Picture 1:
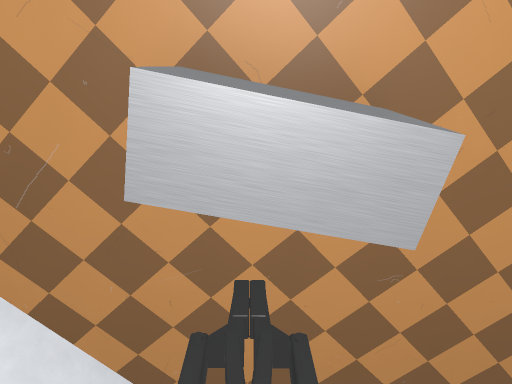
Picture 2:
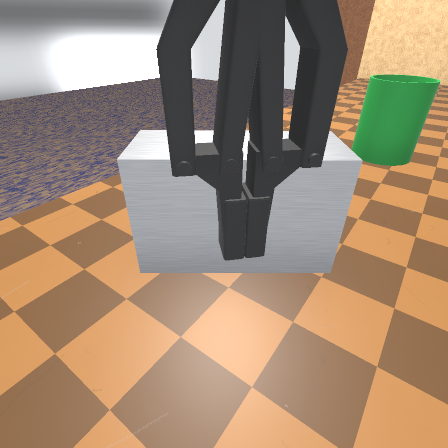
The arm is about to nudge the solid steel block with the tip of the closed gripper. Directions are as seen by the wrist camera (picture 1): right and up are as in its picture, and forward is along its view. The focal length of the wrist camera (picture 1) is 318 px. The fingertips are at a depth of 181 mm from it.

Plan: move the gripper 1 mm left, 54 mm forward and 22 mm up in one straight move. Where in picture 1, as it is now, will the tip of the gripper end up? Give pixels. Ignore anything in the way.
(250, 238)

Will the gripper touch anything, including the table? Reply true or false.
false
